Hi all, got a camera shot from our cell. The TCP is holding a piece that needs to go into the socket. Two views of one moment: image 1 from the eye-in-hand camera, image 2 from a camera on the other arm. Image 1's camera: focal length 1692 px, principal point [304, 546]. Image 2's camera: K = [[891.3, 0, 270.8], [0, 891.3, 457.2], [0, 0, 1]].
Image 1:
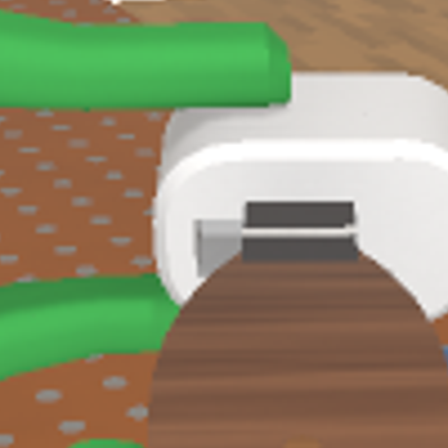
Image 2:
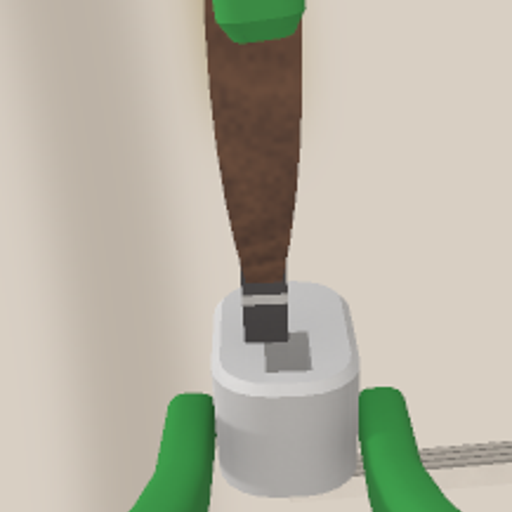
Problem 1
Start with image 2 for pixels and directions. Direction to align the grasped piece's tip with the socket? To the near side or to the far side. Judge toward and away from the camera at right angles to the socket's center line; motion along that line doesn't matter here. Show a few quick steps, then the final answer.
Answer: Image 2: tip at [265, 325], socket at [287, 351]
Image 1: tip at [299, 228], socket at [250, 248]
Let g be the gap along the axis, d the offset away from image 2's camera, and s the offset to the right in image 2
s ≈ -2.5 mm
In image 2 it looks 3.3 mm out along the axis: 0.87 g + 0.5 d + 0.01 s = 3.3
In image 1 it looks 4.2 mm across the axis (right is positive): 1.0 d + 0.05 s = 4.2
Solving: g = 1.3 mm, d = 4.3 mm
So: Near side

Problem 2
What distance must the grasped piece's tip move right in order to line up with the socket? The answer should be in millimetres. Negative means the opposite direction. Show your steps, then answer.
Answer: Tip at [265, 325], socket at [287, 351]
Gap along the axis ≈ 1.3 mm
Pushed straight in, it lands at [266, 334]
Its miss has a component of 20.5 px left
Scale that way ≈ 8.08 px/mm
Offset = 20.5 / 8.08 = 2.5 mm
So: 2.5

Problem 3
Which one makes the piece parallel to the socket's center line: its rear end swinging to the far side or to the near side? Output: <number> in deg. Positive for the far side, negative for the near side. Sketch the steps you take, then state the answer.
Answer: If it were straight, the piece would be seen about 62° from end-on
It's seen about 62° from end-on
Its rear end leans 62 - 62 = 0°
So: 0
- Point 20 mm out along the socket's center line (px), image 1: [245, 366]
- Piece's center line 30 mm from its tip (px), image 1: [302, 417]
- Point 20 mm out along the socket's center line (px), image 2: [283, 190]
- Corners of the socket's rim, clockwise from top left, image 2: [264, 333], [307, 331], [312, 370], [265, 372]
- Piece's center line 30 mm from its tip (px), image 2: [255, 70]
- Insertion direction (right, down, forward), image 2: [0.03, 0.80, 0.60]
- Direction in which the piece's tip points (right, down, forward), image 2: [0.03, 0.80, 0.60]
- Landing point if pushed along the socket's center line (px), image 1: [299, 221]
